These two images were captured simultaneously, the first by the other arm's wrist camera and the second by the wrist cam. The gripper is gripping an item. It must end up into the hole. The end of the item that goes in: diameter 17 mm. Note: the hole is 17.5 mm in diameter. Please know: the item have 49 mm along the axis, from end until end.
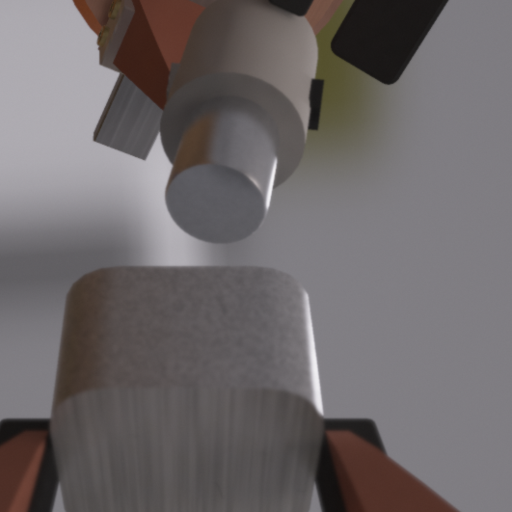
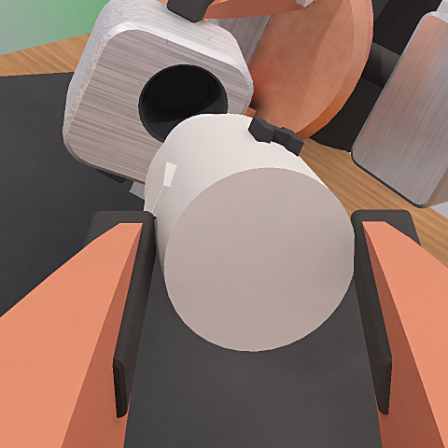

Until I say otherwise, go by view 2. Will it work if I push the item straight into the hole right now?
Not yet. Tilt the item's tail end 5° left and 9° farther from the camera, pivoting on its tip. Shift the item 2 mm left. Then slide it straight in.
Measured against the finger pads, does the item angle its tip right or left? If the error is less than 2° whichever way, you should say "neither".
left
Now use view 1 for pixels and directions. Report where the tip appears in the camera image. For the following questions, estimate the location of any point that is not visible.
[215, 205]
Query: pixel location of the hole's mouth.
[211, 326]
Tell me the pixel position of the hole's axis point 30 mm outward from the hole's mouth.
[208, 196]
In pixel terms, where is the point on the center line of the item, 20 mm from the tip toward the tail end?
[232, 135]
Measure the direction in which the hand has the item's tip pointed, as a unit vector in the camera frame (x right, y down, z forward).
[-0.17, 0.70, -0.69]
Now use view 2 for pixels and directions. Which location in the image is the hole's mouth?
[183, 106]
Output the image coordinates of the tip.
[206, 157]
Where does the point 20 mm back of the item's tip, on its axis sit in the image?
[224, 191]
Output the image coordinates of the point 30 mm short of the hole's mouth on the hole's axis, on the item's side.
[196, 170]
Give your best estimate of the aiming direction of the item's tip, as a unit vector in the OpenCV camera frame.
[-0.23, -0.23, 0.95]
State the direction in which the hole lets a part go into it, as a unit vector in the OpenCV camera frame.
[-0.17, -0.39, 0.90]
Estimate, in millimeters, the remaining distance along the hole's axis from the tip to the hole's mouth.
25 mm
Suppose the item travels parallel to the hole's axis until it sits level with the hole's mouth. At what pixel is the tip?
[194, 105]
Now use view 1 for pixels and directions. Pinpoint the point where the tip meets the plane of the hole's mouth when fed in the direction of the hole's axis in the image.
[218, 317]
